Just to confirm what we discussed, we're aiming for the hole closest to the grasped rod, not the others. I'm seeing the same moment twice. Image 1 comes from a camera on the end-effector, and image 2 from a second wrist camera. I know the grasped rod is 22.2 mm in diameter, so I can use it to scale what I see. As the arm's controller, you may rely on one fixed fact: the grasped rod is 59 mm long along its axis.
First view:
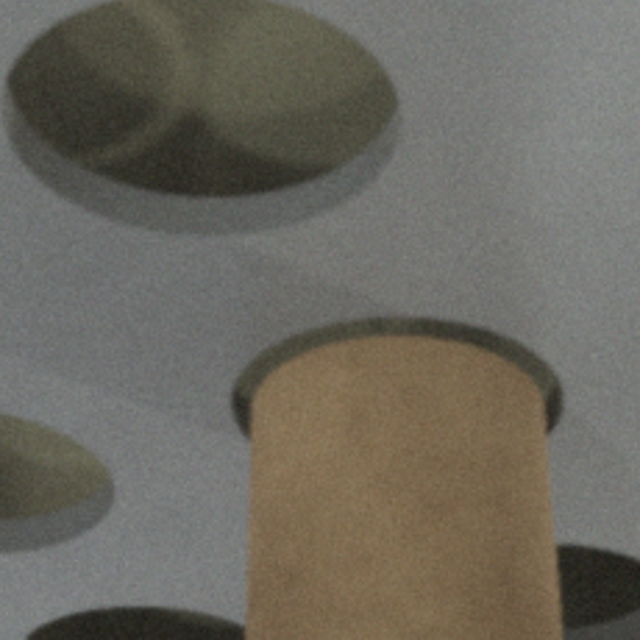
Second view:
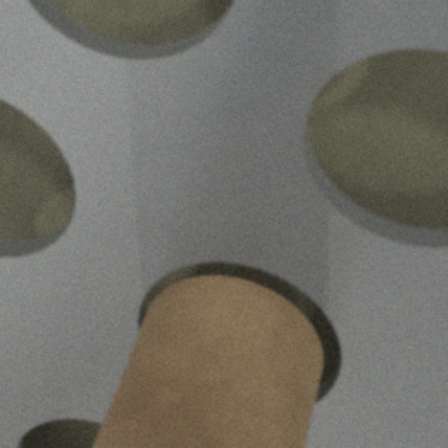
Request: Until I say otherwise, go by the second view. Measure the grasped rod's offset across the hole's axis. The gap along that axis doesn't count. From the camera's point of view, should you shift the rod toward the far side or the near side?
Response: The near side
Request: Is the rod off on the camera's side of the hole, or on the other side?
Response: the other side
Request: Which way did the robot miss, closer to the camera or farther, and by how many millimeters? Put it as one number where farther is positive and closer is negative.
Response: +1 mm
